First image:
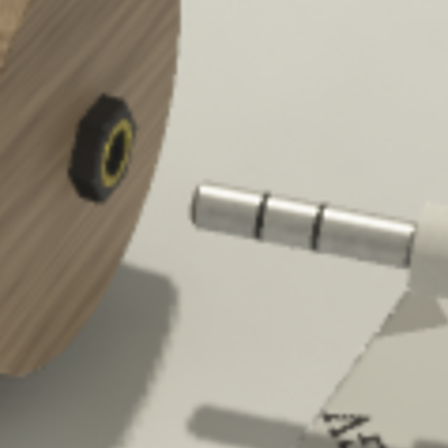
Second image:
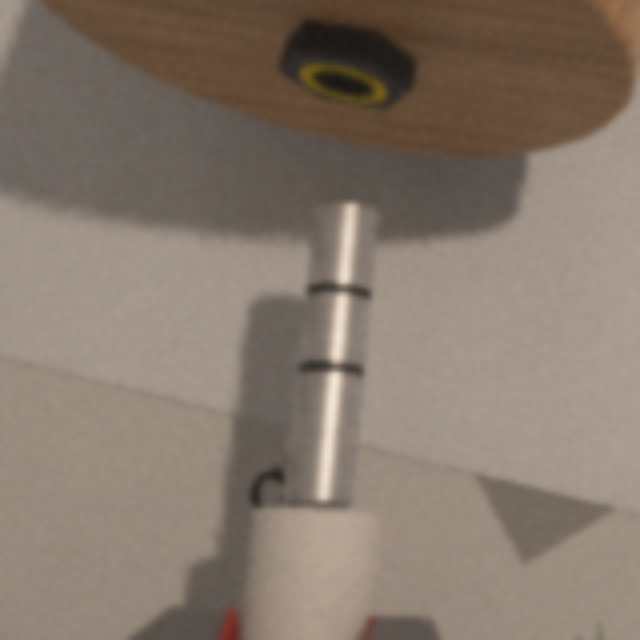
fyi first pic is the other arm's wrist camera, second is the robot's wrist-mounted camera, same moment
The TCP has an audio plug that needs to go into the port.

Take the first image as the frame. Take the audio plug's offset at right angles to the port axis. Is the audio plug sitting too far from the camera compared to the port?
Yes
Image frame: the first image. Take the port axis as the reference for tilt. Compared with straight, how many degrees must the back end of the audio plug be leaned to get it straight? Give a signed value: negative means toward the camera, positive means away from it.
-6.8°
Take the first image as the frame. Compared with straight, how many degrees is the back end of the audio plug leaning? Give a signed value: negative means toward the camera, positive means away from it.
+6.8°
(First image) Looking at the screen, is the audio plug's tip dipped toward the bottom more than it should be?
Yes
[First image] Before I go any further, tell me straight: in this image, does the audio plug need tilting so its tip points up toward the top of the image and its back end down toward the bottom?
Yes
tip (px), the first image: [194, 203]
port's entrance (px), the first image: [116, 153]
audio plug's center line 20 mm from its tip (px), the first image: [342, 232]
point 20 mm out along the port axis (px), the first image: [257, 195]
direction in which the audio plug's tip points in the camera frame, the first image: [-0.96, -0.22, 0.15]
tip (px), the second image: [347, 203]
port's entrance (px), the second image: [343, 84]
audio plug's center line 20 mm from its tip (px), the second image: [328, 403]
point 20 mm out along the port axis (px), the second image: [292, 276]
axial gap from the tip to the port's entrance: 0.0105 m
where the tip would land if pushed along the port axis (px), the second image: [371, 109]
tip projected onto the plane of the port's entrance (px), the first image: [122, 182]
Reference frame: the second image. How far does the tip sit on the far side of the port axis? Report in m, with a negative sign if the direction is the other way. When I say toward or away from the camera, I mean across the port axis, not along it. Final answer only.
0.0051
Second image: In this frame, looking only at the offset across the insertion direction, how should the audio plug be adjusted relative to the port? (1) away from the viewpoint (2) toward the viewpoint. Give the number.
2
